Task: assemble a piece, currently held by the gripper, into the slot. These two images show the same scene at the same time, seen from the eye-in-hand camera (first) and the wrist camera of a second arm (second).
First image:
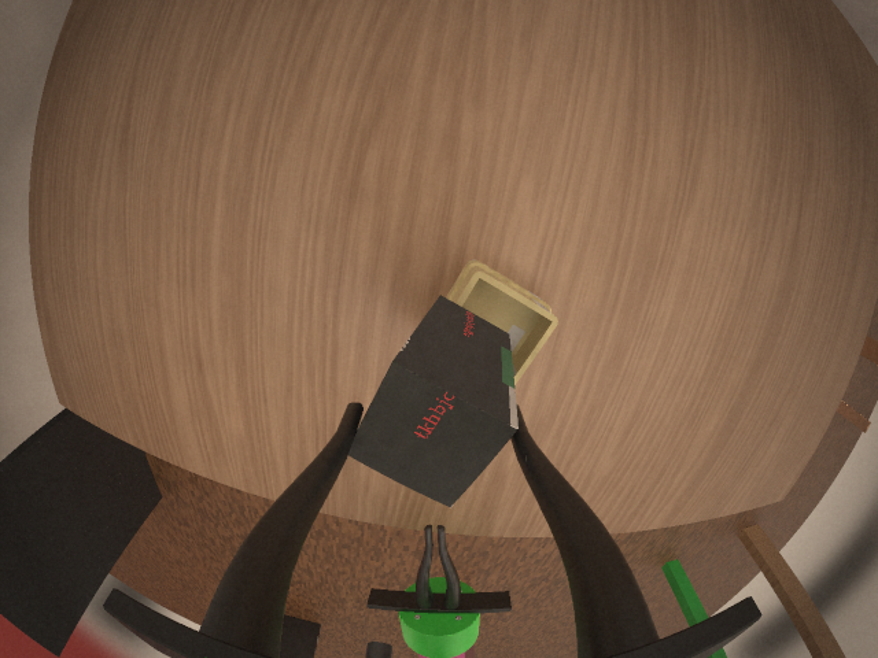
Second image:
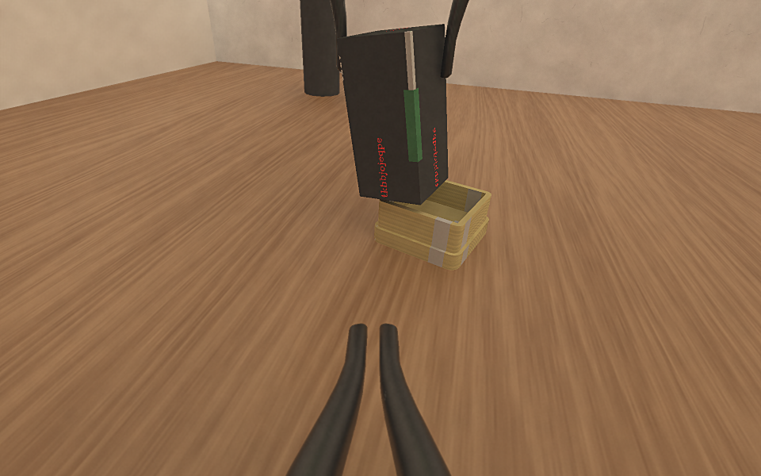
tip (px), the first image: (456, 346)
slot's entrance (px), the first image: (493, 337)
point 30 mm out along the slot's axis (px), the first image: (503, 360)
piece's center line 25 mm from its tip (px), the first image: (450, 365)
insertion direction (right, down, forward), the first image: [0.00, -0.34, 0.94]
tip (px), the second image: (404, 187)
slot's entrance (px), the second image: (436, 196)
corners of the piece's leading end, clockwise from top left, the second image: (359, 196), (392, 172), (448, 178), (420, 205)
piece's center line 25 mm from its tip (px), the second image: (401, 148)
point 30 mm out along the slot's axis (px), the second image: (443, 151)
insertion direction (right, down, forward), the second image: [-0.05, 0.84, 0.53]
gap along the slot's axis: 0.006 m
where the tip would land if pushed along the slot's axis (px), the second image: (404, 196)
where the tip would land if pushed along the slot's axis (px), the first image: (455, 342)
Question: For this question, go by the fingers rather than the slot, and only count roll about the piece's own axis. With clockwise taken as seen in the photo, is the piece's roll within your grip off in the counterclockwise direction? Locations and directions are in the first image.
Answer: No
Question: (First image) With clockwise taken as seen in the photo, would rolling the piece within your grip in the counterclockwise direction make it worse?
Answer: No
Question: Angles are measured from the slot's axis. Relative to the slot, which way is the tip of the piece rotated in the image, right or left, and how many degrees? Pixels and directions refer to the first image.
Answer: Right, 8 degrees
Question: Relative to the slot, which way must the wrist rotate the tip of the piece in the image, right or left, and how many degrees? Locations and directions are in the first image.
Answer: Left, 8 degrees
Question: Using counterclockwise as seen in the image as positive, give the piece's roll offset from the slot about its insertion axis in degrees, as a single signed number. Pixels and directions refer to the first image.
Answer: 2
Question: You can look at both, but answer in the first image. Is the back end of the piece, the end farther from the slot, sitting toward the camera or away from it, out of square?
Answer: Toward the camera
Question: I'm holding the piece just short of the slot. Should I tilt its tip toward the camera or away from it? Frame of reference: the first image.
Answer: Toward the camera.
